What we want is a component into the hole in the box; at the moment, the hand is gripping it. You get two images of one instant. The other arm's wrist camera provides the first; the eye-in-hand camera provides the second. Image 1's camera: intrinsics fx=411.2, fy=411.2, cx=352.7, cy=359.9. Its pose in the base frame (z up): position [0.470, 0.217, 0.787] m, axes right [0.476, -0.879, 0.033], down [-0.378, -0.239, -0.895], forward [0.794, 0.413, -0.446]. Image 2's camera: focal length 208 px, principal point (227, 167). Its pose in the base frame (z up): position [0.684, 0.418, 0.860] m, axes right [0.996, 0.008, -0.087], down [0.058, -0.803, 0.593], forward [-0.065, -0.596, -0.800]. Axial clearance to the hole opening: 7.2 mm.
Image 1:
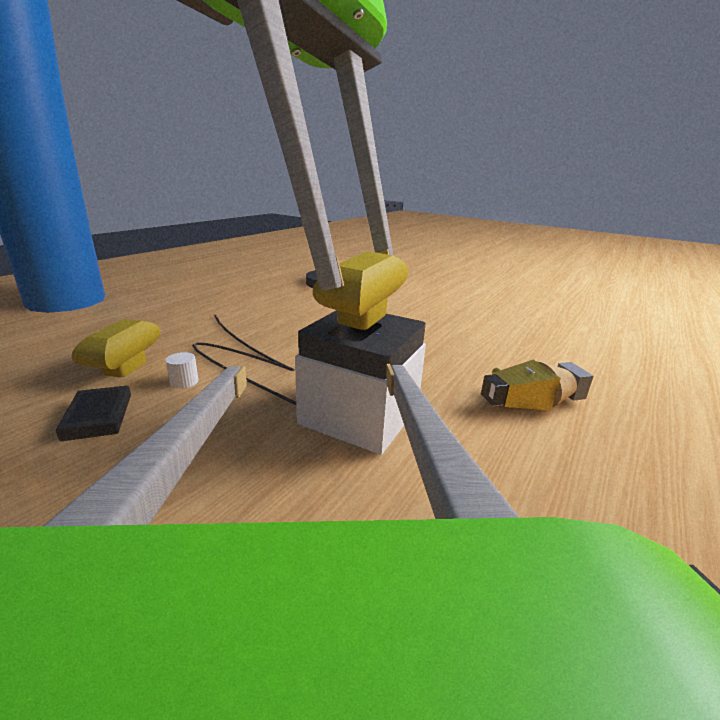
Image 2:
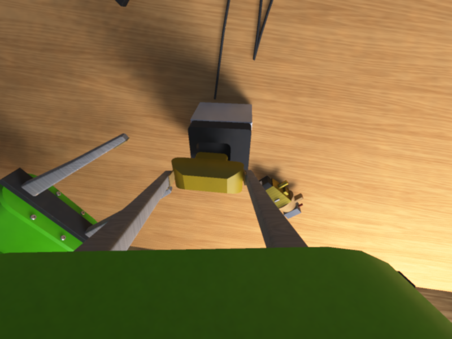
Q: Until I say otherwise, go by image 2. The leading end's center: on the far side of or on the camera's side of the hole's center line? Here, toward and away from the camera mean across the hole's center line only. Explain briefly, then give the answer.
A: Image 2: leading end at (212, 160), hole at (213, 152)
Image 1: leading end at (362, 318), hole at (355, 329)
Let g be the gap along the axis, d the offset away from image 2's camera, and s the offset to the right in image 2
s ≈ 0.6 mm
In image 2 it looks 7.2 mm out along the axis: 0.55 g + 0.83 d = 7.2
In image 1 it looks 5.8 mm out along the axis: 0.93 g - 0.25 d + 0.28 s = 5.8
Solving: g = 7.1 mm, d = 4.0 mm
Answer: Far side
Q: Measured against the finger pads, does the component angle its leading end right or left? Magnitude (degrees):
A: Right, 8 deg
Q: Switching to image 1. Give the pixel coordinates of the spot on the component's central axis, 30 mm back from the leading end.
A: (365, 263)
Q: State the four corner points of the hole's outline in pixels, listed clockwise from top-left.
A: (324, 334), (352, 317), (385, 324), (359, 342)
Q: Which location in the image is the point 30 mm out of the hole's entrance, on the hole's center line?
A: (357, 275)
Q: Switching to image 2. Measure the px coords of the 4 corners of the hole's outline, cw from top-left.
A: (196, 141), (230, 143), (230, 163), (197, 161)
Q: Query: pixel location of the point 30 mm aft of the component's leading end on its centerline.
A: (205, 182)
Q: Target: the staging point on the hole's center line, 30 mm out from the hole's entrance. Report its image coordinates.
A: (208, 172)
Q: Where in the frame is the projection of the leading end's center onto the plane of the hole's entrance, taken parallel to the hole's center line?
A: (213, 156)
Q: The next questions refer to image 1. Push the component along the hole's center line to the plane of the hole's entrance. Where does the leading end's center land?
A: (361, 330)
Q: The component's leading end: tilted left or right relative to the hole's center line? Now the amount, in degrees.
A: 0 deg
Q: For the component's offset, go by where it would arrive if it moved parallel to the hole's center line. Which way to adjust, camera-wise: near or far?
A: Far.
